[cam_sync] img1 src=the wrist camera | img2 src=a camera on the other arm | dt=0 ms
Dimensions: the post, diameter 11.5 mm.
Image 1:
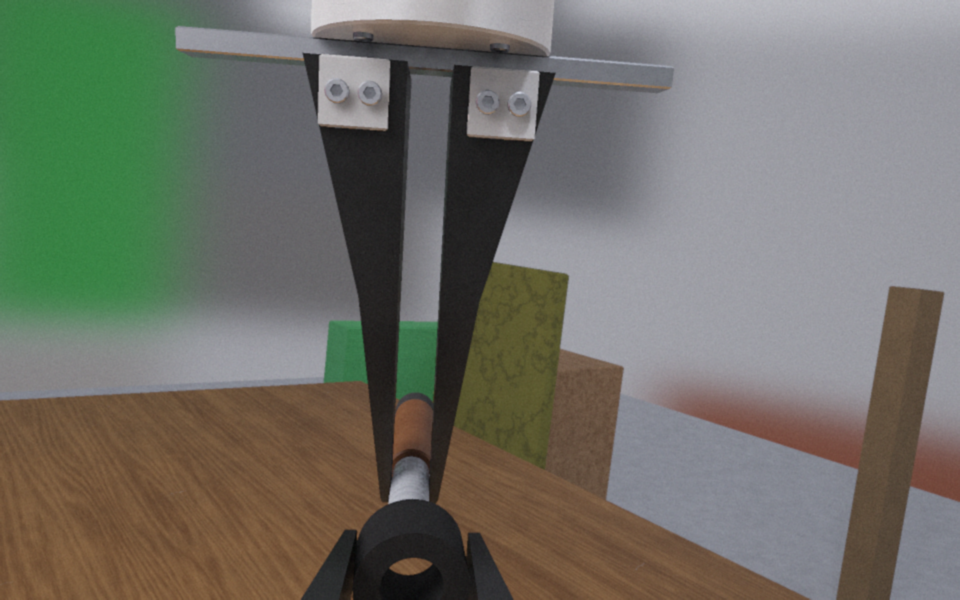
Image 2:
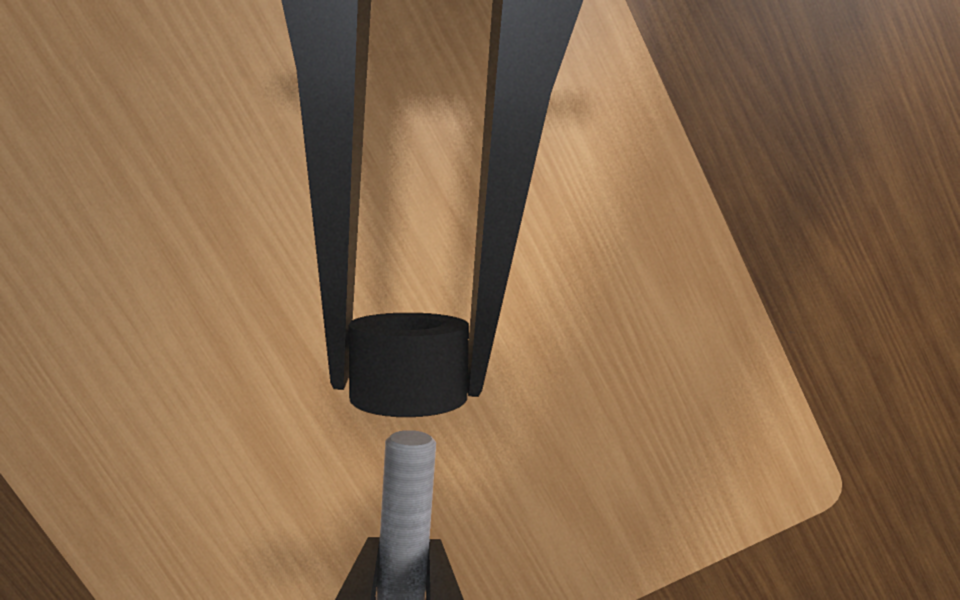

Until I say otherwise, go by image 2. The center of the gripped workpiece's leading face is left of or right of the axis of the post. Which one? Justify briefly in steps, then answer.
Leading end at (408, 398), post at (411, 437)
Gap along the axis ≈ 10.1 mm
Pushed straight on, it lands at (406, 442)
Its miss has a component of 4.7 px left
Scale that way ≈ 4.49 px/mm
Offset = 4.7 / 4.49 = 1.0 mm
Final answer: left

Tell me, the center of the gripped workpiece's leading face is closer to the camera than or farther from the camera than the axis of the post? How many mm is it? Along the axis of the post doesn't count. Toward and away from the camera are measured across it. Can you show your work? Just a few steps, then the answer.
Image 2: leading end at (408, 398), post at (411, 437)
Image 1: leading end at (409, 548), post at (406, 538)
Let g be the gap along the axis, d the offset away from image 2's camera, and s the offset to the right in image 2
s ≈ -1.0 mm
In image 2 it looks 8.4 mm out along the axis: 0.93 g + 0.36 d = 8.4
In image 1 it looks 2.1 mm out along the axis: 0.47 g + 0.88 d + 0.02 s = 2.1
Solving: g = 10.2 mm, d = -3.0 mm
Final answer: closer, 3.0 mm

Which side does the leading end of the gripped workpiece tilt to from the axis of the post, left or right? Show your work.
Leading end at (408, 398)
10 mm back along its center line: (409, 353)
If it were straight, that would be at (411, 354)
The difference has a component of 2.6 px left
At about 4.64 px/mm, that's 2.6 / 4.64 = 0.6 mm
Its back end leans asin(0.6 / 10) = 3° that way, so its leading end points right
Final answer: right
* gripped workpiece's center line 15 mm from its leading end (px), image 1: (411, 583)
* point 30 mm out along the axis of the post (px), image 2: (419, 307)
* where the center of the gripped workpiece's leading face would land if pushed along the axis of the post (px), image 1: (411, 527)

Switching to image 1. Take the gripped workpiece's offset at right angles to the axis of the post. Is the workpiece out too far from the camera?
No

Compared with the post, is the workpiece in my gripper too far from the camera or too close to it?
It's too close to the camera.

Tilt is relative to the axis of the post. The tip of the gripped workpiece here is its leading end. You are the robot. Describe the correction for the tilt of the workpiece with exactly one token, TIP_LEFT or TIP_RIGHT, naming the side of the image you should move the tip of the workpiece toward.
TIP_RIGHT
